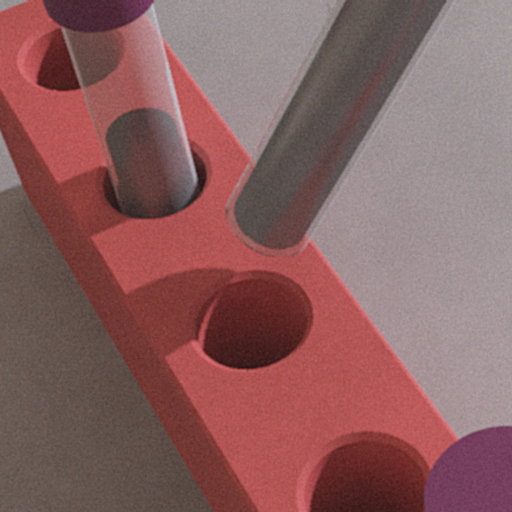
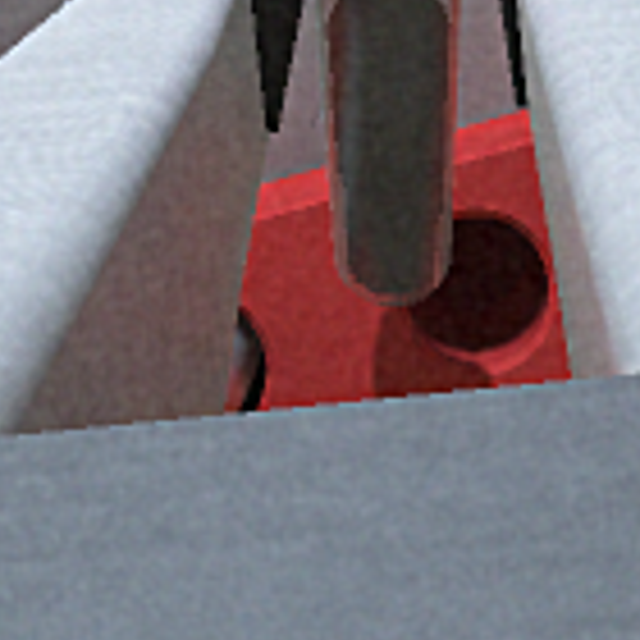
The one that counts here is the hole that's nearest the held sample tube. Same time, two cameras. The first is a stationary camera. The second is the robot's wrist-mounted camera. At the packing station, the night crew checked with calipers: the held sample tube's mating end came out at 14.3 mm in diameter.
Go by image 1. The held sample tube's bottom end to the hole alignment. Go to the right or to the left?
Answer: left

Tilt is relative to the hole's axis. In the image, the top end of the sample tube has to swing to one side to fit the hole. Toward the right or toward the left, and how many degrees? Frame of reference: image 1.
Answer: Toward the left, 31°

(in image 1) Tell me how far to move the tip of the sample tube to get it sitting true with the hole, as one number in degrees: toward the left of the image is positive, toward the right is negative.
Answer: -31°

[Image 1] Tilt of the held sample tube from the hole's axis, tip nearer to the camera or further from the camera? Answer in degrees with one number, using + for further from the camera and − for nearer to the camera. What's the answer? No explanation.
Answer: -1

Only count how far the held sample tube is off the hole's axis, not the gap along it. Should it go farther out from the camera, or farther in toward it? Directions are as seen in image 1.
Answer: Farther in toward the camera, 10.9 mm.
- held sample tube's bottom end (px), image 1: (264, 227)
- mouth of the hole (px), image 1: (250, 319)
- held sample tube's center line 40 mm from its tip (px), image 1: (373, 38)
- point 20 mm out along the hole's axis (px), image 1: (231, 240)
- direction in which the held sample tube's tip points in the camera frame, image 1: [-0.46, 0.63, 0.63]
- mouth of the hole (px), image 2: (477, 291)
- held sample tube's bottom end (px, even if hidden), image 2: (392, 252)
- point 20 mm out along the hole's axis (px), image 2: (483, 318)
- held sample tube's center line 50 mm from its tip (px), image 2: (388, 48)
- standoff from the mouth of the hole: 0.0087 m
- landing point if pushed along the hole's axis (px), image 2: (393, 243)
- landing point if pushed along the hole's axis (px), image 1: (271, 261)
